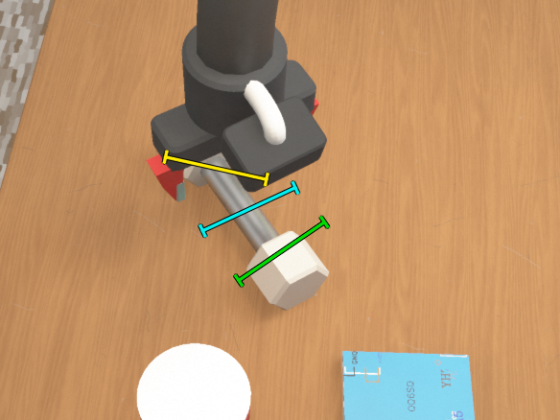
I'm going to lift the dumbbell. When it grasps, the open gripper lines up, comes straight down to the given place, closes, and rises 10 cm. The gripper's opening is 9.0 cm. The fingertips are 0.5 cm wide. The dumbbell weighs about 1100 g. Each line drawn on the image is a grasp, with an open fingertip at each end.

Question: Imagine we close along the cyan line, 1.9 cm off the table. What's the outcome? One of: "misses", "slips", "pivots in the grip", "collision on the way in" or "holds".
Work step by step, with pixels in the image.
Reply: Open fingertips: (202, 230) and (295, 187)
Way in: clear.
The fingers overlap it by 1.8 cm from their tips.
Width at the pads: 2.3 cm
Once gripped, the pads press on it head-on.
Weight: about 1100 g
Center of mass: (242, 208), 0.1 cm horizontally from the middle of where it's gripped
The pads can hold that.
Answer: holds
